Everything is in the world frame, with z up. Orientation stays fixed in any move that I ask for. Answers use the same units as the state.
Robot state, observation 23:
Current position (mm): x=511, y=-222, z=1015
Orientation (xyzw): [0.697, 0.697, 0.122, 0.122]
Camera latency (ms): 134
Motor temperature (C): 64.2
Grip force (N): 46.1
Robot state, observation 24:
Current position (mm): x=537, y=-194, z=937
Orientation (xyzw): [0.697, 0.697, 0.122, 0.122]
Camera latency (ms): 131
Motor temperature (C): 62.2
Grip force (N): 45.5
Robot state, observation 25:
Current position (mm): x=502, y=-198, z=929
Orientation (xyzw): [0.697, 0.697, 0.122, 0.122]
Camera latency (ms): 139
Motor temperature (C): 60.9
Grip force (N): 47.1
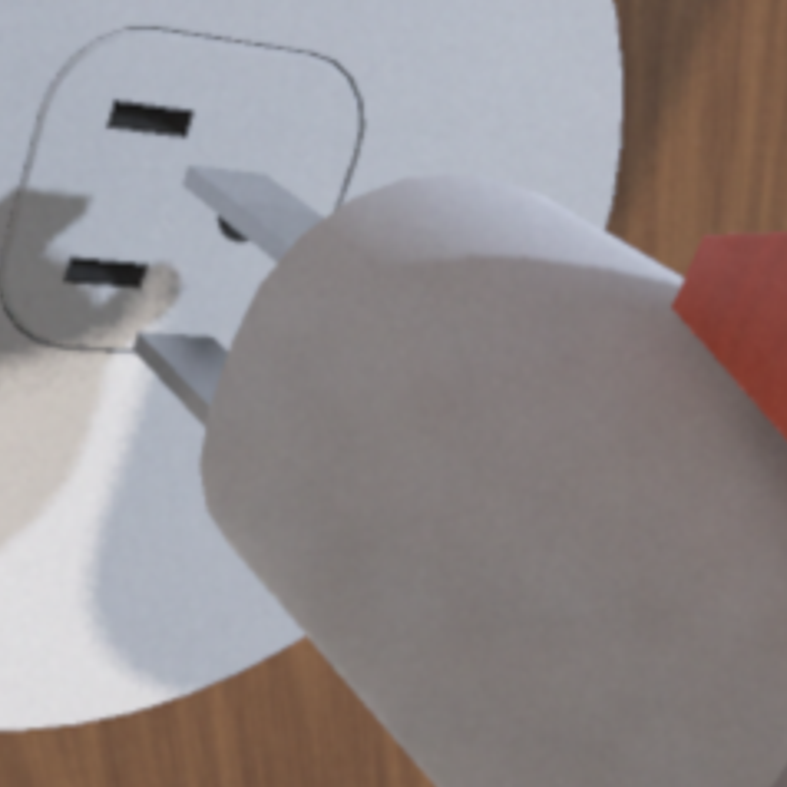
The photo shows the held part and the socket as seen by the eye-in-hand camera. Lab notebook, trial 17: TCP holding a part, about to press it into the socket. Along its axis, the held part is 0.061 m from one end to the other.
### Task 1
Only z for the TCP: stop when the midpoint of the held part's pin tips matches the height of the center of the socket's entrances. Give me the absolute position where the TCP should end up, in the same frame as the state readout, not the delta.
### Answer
x=502, y=-198, z=917
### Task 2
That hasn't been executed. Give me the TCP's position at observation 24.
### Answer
x=537, y=-194, z=937
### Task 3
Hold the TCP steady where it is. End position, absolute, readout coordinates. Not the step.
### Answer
x=502, y=-198, z=929
